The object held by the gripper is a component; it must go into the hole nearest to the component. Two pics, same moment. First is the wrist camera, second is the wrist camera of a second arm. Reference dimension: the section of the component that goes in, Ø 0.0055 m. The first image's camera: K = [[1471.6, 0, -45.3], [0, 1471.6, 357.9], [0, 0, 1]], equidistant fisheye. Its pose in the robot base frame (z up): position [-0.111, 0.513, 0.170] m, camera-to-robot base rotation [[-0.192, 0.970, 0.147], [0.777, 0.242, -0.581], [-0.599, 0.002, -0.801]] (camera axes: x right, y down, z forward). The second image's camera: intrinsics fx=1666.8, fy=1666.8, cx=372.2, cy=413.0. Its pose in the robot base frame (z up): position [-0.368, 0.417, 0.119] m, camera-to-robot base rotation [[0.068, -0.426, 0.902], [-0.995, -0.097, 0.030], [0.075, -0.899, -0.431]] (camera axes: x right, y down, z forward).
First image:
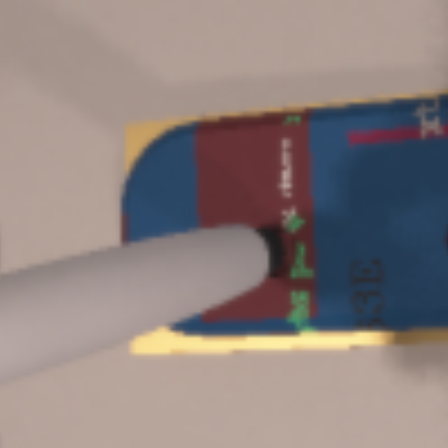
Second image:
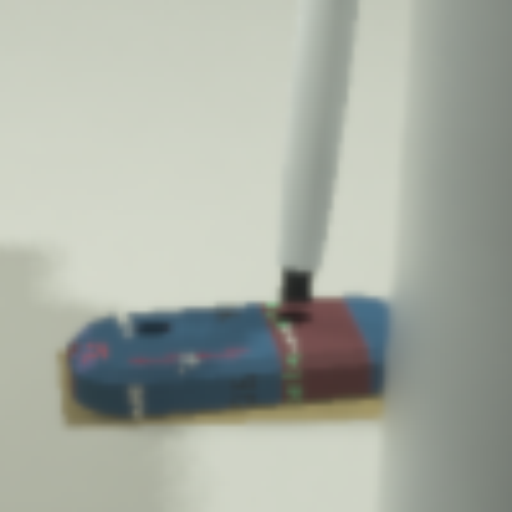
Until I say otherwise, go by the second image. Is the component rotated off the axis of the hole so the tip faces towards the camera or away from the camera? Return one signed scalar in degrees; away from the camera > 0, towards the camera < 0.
-13

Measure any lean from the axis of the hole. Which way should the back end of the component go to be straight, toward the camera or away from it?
Toward the camera, by 13°.

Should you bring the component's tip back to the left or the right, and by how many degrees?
The right, 8°

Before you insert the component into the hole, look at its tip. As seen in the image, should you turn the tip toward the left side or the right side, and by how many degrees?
The right side, 8 degrees

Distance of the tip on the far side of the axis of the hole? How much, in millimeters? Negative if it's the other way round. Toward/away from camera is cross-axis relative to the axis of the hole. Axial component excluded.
0.0
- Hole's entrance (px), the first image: (274, 251)
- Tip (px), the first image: (266, 249)
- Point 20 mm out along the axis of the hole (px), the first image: (210, 239)
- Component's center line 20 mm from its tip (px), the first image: (174, 277)
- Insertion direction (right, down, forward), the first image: [0.54, 0.00, 0.84]
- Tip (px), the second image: (294, 302)
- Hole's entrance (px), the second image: (294, 317)
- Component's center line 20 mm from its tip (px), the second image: (308, 185)
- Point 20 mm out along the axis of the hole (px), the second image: (292, 205)
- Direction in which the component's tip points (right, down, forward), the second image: [-0.12, 0.97, 0.23]
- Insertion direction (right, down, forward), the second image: [0.00, 0.90, 0.45]
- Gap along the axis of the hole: 2.7 mm
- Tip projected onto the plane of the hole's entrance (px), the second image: (295, 317)
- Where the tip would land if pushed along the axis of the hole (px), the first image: (274, 251)

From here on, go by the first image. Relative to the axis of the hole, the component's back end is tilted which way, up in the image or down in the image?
Down

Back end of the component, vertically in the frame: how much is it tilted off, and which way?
14°, down
